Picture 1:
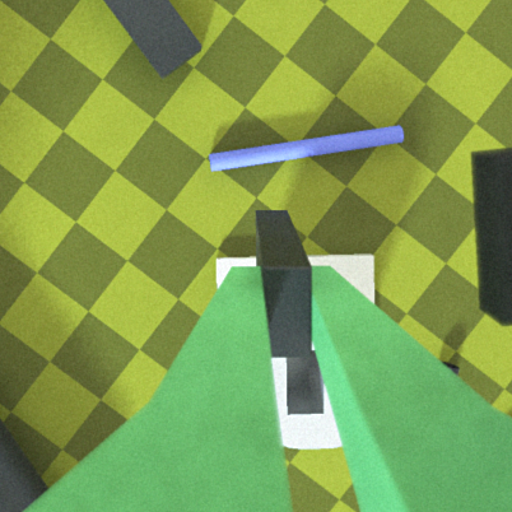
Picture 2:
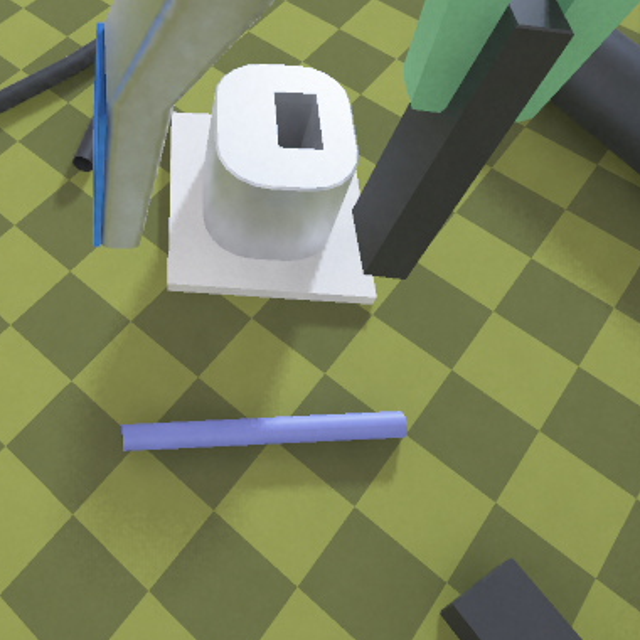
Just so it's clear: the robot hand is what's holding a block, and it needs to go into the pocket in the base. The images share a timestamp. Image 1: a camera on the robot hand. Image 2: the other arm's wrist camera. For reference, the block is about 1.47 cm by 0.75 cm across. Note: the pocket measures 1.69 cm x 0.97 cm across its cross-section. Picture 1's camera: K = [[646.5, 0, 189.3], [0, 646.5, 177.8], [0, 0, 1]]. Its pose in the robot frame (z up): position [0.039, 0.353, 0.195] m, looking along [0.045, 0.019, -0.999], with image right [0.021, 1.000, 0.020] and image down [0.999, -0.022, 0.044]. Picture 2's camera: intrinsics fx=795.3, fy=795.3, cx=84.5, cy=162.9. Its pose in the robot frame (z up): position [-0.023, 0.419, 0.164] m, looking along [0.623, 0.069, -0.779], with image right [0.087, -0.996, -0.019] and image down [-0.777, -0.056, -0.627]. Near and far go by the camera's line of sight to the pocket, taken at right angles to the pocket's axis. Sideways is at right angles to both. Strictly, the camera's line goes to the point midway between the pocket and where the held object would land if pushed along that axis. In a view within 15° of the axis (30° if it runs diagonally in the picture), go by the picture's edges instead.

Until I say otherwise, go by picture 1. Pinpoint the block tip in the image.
(271, 240)
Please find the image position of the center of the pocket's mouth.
(305, 382)
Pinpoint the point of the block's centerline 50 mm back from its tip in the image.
(285, 302)
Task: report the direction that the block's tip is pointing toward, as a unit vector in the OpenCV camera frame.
[0.08, -0.11, 0.99]
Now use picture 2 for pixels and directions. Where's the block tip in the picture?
(377, 244)
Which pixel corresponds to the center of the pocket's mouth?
(298, 119)
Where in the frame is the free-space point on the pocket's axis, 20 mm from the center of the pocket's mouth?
(316, 54)
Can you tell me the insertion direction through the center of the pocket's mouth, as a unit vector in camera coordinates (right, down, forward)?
[0.02, 0.63, 0.78]
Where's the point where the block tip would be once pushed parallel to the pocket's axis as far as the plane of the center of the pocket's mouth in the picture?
(364, 271)
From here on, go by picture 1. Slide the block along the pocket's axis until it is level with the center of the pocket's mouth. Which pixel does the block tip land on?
(266, 235)
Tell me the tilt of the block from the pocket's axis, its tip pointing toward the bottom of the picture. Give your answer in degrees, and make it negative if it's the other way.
-3.8
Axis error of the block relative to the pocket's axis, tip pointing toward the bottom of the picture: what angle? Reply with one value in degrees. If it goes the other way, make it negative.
-3.8
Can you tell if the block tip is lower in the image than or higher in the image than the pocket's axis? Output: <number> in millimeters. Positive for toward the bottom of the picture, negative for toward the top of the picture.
-38.3
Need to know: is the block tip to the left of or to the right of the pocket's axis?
left
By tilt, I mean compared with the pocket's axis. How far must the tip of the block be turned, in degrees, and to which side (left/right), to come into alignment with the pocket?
5.7 degrees, left
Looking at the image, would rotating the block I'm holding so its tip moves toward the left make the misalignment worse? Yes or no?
No
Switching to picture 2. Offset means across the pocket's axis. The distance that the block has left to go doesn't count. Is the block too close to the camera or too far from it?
Too close
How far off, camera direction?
32.6 mm too close to the camera.
